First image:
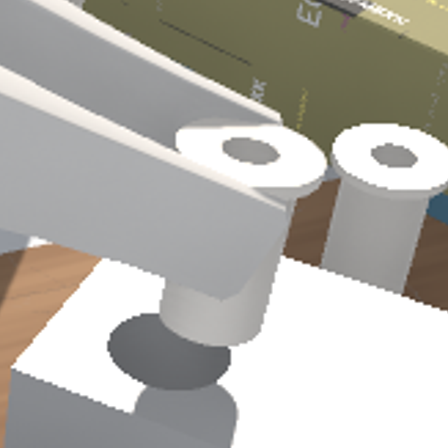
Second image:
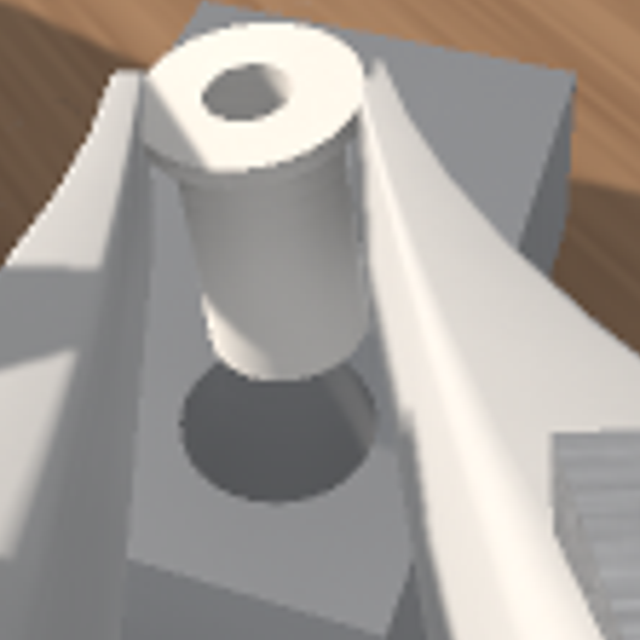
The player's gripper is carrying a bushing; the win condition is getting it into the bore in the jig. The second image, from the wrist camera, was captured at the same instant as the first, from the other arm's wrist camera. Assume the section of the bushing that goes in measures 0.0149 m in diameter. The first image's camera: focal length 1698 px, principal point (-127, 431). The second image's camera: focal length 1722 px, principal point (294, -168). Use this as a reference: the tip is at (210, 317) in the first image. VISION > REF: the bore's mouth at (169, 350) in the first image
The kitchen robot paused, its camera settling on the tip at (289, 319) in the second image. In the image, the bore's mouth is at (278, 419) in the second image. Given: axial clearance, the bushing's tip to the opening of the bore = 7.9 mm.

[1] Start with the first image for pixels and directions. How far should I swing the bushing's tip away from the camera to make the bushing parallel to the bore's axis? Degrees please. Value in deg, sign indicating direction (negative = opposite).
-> +6
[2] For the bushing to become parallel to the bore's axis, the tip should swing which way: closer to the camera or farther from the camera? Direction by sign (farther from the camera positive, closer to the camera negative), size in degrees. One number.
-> +6
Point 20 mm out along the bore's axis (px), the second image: (270, 263)
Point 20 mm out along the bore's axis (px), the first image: (189, 238)
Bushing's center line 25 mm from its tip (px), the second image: (250, 106)
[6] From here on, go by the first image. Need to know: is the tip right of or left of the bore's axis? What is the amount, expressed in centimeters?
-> Right, 0.49 cm
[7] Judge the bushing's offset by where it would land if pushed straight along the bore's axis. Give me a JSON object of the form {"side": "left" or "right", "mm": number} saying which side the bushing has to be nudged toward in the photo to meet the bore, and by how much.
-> {"side": "left", "mm": 4.9}
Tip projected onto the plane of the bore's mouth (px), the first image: (201, 360)
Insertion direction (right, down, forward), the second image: [0.03, 0.85, 0.52]
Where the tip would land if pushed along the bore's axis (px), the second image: (292, 378)
